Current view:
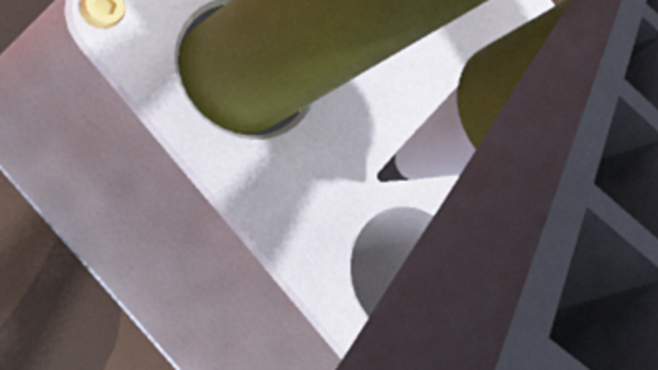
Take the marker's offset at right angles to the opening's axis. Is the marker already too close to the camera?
Yes
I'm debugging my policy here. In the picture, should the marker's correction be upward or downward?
Downward
